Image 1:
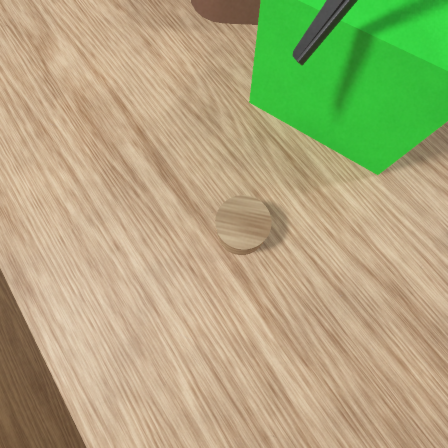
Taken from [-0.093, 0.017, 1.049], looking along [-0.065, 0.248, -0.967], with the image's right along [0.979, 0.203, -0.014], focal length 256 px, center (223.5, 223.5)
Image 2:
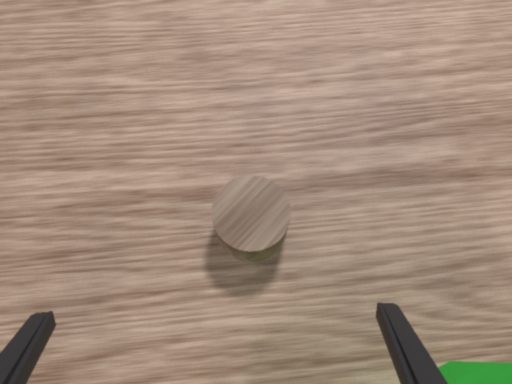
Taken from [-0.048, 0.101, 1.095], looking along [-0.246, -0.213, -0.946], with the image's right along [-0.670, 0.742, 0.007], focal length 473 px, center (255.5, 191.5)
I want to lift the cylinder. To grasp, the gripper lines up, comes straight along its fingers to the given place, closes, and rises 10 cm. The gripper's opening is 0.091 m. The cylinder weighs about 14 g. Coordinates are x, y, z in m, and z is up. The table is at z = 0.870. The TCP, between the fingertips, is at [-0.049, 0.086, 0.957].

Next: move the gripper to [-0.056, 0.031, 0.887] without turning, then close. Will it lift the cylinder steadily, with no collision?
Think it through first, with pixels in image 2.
Open fingertips: [49, 233] and [251, 228]
Their height above the table: 0.017 m
Way in: a finger hits the cylinder at [254, 249].
Answer: No.

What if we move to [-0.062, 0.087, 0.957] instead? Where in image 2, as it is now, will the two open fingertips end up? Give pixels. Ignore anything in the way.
[92, 286] and [406, 278]

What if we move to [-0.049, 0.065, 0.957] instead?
[8, 268] and [319, 260]

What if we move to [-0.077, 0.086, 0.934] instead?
[143, 260] and [408, 253]
